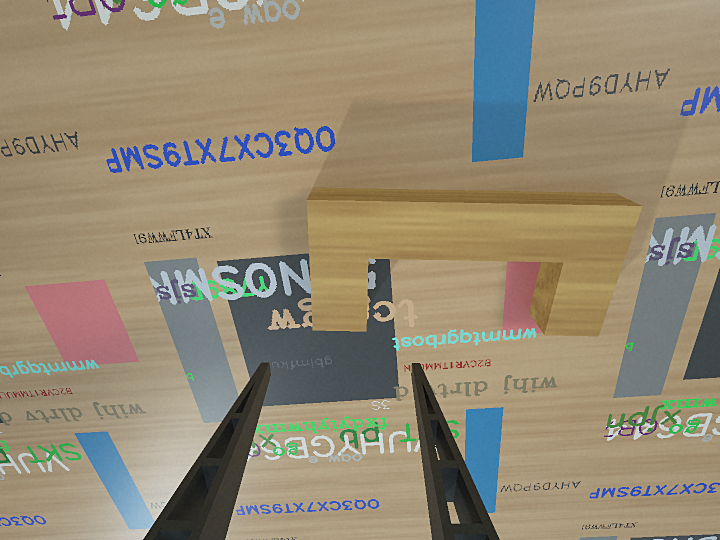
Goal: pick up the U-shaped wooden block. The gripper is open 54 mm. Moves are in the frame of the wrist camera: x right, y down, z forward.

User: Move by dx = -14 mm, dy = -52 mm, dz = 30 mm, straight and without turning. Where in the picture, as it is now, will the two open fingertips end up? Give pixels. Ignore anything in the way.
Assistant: [255, 239] and [373, 238]

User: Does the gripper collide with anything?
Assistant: No

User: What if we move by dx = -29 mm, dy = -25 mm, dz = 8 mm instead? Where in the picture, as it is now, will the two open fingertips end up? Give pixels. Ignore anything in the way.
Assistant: [204, 302] and [337, 302]

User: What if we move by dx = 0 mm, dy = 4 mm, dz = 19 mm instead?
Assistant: [280, 366] and [405, 367]
